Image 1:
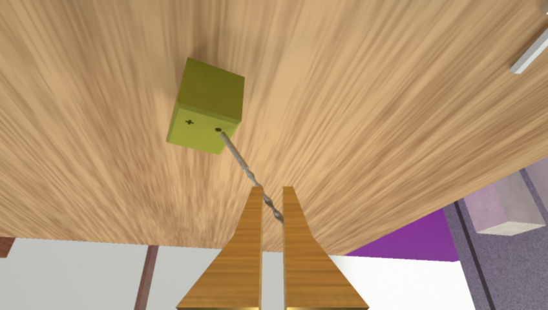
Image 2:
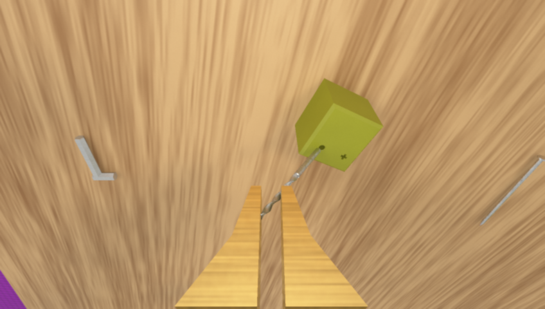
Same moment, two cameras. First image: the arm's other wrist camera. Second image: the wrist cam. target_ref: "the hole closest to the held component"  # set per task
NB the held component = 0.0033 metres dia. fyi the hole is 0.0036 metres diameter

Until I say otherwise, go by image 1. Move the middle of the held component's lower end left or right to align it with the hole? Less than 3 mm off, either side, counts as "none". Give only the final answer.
none
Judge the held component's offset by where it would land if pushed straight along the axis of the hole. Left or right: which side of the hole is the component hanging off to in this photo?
right
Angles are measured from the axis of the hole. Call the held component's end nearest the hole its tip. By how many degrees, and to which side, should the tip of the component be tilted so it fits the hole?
32° to the right
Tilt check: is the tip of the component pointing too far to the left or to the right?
left
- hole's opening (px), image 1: [218, 129]
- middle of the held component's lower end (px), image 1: [222, 133]
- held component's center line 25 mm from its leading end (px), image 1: [245, 167]
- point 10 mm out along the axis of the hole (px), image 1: [216, 145]
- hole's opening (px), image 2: [321, 147]
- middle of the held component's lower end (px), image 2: [318, 149]
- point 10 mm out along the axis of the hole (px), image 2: [324, 158]
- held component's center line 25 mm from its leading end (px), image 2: [297, 174]
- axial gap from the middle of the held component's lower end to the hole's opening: 2.1 mm
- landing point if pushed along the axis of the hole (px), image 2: [317, 147]
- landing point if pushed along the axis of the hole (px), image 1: [222, 130]
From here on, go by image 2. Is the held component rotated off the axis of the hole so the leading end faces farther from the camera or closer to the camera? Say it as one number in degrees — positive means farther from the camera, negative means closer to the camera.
11
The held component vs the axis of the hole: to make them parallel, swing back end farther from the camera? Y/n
yes
